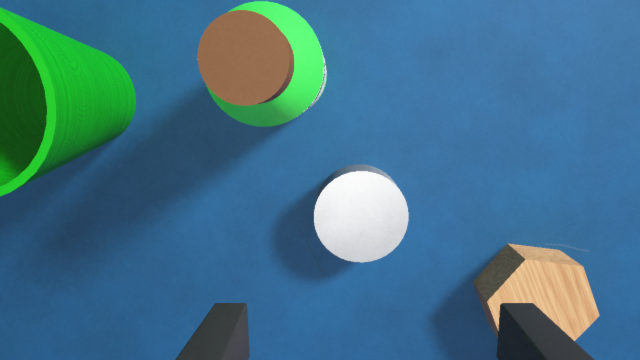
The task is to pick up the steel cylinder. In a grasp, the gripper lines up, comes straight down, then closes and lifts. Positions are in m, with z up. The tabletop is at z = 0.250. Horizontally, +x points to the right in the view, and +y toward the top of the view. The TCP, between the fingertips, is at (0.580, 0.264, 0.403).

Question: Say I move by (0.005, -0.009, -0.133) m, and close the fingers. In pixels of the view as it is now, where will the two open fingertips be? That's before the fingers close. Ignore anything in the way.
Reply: (304, 217) and (417, 216)

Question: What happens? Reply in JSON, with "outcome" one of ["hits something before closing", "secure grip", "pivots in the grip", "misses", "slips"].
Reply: {"outcome": "secure grip"}
